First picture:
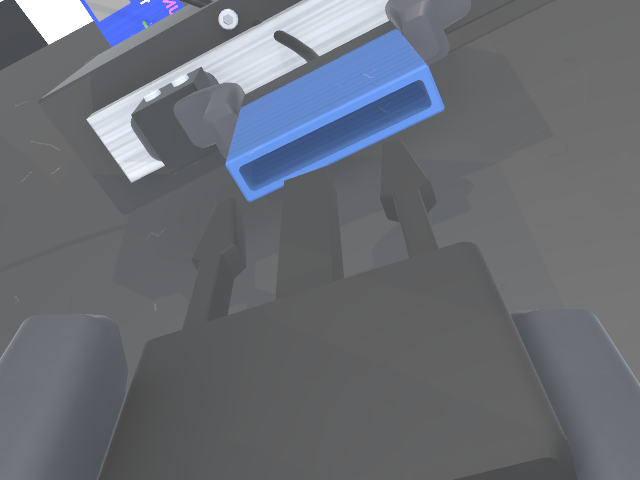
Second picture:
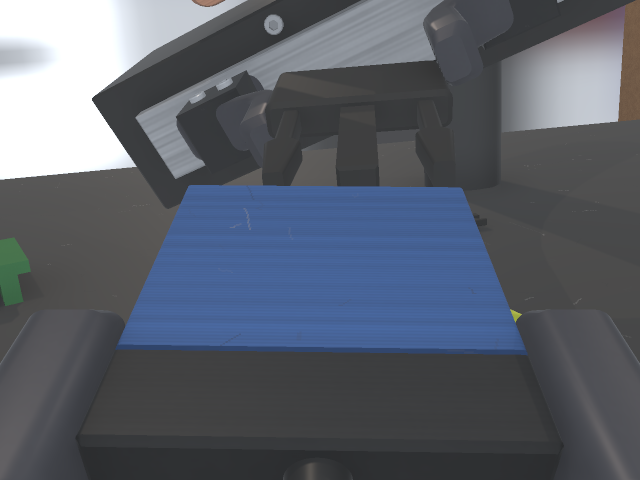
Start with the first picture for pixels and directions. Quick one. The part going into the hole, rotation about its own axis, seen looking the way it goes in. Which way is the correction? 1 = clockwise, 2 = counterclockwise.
2

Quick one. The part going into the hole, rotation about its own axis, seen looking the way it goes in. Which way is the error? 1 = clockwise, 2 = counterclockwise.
1

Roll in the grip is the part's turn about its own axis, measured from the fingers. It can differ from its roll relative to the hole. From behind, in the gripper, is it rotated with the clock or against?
against

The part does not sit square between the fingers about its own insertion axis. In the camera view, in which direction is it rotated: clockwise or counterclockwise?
Counterclockwise

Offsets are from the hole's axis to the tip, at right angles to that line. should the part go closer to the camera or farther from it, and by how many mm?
closer to the camera, 3 mm

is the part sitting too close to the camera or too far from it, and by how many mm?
too far from the camera, 3 mm

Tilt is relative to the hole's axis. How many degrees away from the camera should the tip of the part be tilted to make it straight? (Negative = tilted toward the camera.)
2.6°

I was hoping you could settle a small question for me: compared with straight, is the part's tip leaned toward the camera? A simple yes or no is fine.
Yes

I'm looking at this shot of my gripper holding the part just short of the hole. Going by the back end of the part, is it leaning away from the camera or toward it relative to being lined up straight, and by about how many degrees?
Away from the camera, 2.6°

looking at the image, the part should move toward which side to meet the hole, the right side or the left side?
the right side
